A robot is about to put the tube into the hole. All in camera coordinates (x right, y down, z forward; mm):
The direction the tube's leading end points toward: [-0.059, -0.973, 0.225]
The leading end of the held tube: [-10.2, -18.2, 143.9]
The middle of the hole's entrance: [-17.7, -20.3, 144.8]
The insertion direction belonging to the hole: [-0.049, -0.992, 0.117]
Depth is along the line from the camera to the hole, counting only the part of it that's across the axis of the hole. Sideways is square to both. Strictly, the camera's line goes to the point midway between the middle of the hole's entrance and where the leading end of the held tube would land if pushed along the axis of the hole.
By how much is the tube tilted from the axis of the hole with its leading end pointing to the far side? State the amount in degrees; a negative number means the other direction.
6.3
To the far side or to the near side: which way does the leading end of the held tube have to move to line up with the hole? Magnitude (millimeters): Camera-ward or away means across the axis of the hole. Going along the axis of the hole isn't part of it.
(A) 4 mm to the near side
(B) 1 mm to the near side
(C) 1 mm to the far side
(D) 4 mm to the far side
C
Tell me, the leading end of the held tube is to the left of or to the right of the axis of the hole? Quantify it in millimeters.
7 mm right
